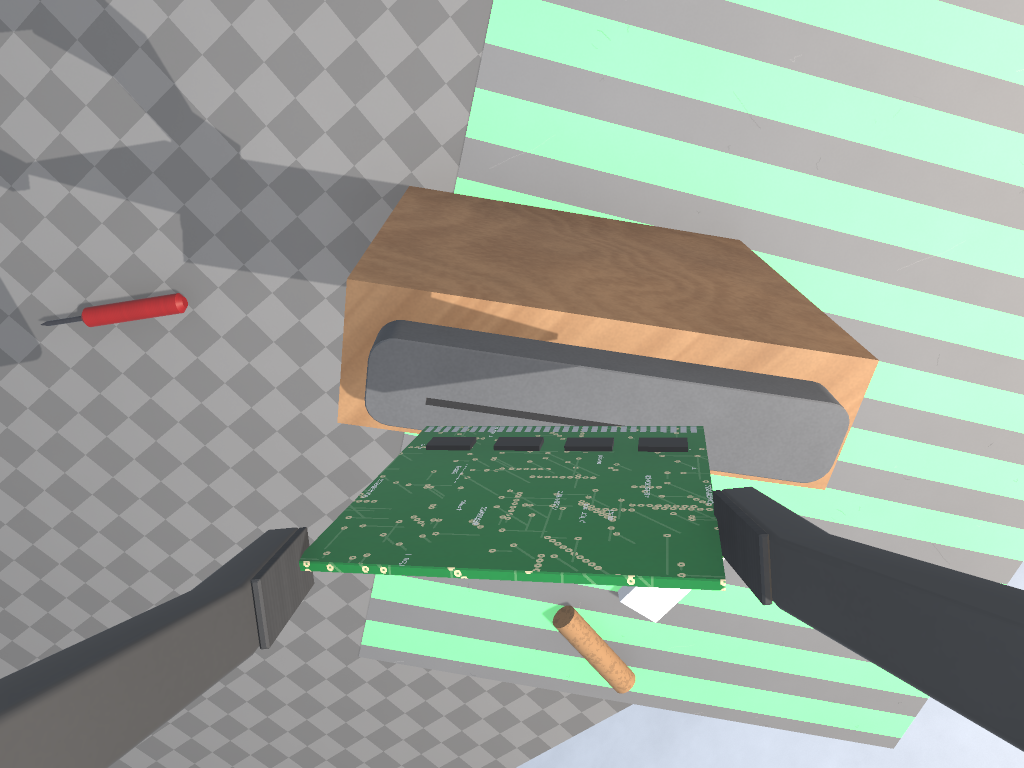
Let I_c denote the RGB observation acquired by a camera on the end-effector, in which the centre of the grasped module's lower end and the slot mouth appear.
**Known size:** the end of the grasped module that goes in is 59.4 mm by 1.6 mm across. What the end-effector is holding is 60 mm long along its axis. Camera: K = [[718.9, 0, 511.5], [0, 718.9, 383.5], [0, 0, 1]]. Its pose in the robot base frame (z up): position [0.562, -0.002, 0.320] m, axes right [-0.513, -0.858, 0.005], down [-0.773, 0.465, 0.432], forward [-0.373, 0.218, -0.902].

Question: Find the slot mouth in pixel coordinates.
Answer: (545, 418)
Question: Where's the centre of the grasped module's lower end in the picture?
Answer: (559, 429)
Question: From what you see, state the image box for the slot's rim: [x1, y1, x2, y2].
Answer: [427, 397, 662, 437]
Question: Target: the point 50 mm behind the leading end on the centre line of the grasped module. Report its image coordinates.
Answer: (511, 539)
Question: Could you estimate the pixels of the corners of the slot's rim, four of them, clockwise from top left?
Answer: (428, 397), (662, 431), (660, 437), (427, 405)
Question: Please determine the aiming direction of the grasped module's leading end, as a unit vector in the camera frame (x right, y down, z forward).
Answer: [0.20, -0.27, 0.94]
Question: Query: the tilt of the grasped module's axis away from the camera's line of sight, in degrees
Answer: 21°
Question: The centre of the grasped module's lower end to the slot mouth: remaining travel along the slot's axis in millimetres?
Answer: 23 mm
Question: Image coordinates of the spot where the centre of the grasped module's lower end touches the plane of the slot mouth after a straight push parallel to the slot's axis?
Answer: (553, 383)
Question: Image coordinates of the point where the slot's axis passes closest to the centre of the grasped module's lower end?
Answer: (550, 467)
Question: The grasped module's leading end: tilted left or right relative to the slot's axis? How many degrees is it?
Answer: Right, 11°
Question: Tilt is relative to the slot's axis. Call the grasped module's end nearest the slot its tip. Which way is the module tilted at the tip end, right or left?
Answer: Right
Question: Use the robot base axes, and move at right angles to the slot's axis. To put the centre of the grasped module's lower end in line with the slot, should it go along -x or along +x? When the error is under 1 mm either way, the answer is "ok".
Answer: -x
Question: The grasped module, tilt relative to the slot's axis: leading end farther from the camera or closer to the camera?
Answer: Farther
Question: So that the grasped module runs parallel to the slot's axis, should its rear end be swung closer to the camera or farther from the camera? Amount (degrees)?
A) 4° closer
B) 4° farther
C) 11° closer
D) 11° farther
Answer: D
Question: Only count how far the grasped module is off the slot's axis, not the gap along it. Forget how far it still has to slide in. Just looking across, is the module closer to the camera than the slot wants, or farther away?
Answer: closer
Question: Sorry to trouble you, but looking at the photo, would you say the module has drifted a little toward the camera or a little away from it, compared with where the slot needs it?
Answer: toward
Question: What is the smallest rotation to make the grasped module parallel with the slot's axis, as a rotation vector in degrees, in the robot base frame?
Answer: [5, -14, 0]
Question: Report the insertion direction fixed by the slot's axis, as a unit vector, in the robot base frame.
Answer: [0.00, 0.00, -1.00]
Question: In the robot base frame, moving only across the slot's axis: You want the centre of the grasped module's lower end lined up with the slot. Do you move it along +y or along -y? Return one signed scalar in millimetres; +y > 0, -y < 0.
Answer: 6
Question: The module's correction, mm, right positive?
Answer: -3 mm
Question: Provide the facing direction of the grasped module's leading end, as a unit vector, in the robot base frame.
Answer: [-0.25, -0.09, -0.96]
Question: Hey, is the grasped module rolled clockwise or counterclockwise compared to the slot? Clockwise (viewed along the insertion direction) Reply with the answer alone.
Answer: Counterclockwise
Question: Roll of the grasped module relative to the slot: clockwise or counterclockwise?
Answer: Counterclockwise
